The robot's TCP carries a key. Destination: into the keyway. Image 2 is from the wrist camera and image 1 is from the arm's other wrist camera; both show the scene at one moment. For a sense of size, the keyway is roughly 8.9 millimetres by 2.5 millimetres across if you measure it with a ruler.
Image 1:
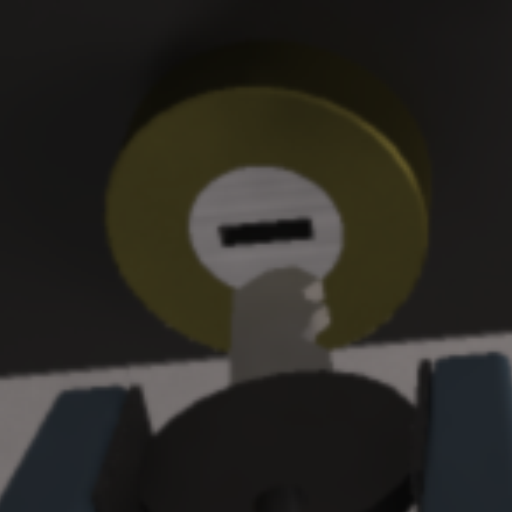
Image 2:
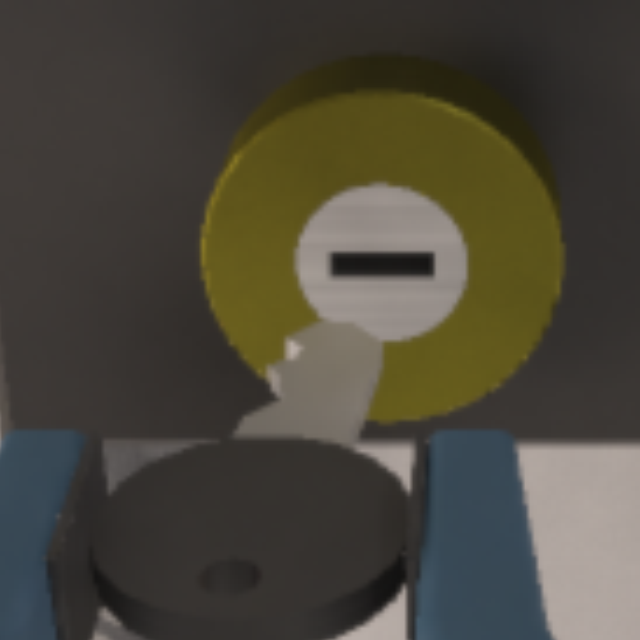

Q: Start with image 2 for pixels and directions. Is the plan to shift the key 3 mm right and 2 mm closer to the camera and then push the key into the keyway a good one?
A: No. Swing the key's tail end 6 degrees right and 4 degrees closer to the camera, pivoting on its tip. Then make that move, and push it straight in.
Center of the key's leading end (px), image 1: (283, 277)
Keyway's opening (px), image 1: (266, 232)
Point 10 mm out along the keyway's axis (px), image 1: (253, 290)
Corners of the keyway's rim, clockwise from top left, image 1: (217, 225), (310, 216), (315, 238), (222, 247)
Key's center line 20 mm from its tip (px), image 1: (283, 400)
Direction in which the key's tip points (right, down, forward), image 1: [-0.12, -0.48, 0.87]
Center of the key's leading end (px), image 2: (337, 332)
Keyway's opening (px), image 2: (382, 264)
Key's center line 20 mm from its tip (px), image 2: (283, 467)
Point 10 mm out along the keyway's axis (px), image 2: (374, 315)
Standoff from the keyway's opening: 10 mm
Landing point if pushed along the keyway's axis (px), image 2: (347, 279)
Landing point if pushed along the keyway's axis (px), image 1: (294, 217)
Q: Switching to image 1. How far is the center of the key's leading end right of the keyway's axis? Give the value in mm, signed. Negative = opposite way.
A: 2
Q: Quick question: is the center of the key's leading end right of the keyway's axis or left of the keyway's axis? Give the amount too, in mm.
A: 2 mm right
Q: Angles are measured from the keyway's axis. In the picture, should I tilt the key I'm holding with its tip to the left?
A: No
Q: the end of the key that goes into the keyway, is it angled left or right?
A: left
